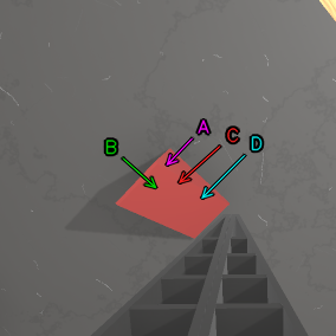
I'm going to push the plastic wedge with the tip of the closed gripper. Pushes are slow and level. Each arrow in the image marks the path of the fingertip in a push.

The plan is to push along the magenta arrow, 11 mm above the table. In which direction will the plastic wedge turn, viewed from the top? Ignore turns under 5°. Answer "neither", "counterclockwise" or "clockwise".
counterclockwise
